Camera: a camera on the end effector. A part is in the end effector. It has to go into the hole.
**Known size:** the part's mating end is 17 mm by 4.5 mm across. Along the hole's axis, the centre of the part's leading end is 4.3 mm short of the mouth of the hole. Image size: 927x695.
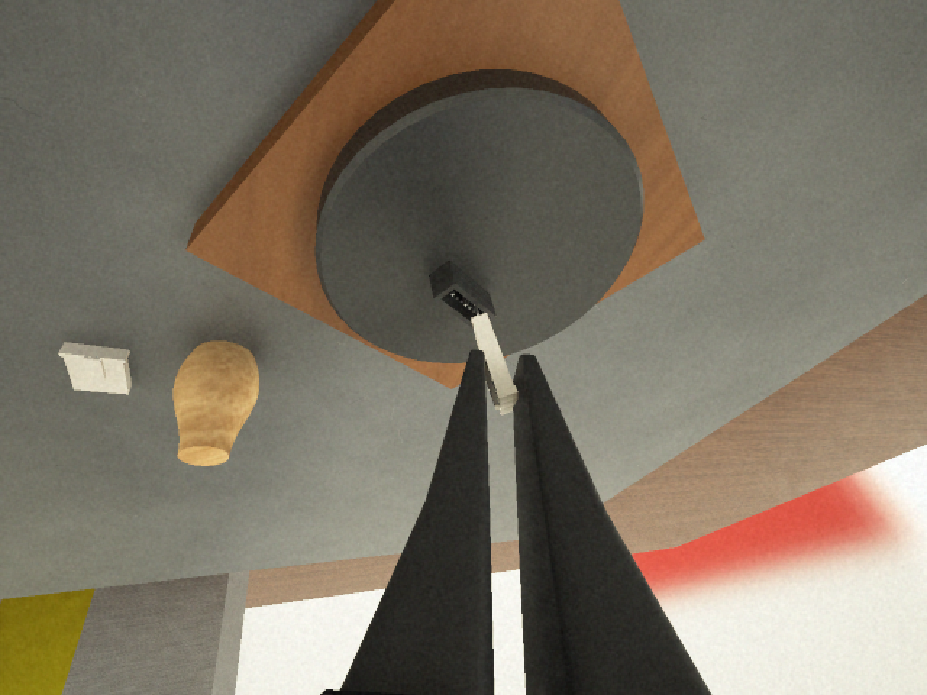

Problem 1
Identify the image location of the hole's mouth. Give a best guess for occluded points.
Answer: (466, 308)

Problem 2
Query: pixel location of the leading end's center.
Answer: (481, 327)

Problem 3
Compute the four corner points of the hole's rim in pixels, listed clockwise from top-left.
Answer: (440, 299), (454, 289), (490, 317), (477, 326)

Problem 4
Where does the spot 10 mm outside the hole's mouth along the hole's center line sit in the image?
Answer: (473, 335)

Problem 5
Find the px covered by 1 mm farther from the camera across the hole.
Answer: 2.4

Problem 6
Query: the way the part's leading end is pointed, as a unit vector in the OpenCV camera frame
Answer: [-0.29, -0.88, 0.39]

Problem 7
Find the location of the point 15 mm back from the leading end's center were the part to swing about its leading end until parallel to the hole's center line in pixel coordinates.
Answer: (492, 369)

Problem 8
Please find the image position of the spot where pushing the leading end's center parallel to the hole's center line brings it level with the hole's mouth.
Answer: (478, 317)

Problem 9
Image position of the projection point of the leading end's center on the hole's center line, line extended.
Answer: (469, 319)

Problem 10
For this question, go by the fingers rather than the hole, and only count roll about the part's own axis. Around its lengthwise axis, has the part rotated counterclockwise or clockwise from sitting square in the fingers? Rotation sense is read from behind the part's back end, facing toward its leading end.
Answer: Counterclockwise

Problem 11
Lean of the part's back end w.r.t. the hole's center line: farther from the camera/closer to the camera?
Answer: Farther

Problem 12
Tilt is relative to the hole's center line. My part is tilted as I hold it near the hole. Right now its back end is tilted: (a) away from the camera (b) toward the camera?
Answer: a

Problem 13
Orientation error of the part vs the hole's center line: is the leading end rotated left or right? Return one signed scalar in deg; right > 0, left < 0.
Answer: -4

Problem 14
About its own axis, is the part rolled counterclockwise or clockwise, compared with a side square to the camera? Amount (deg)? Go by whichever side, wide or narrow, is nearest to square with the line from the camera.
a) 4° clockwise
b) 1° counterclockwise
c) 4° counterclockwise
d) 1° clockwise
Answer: a

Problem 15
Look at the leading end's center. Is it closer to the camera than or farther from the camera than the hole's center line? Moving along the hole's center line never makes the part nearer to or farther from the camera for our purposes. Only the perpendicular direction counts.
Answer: Farther

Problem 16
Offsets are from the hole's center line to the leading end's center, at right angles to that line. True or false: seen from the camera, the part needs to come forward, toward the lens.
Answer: True

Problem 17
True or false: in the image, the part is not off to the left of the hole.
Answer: True

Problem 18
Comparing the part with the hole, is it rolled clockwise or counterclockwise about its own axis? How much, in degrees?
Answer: 28° clockwise
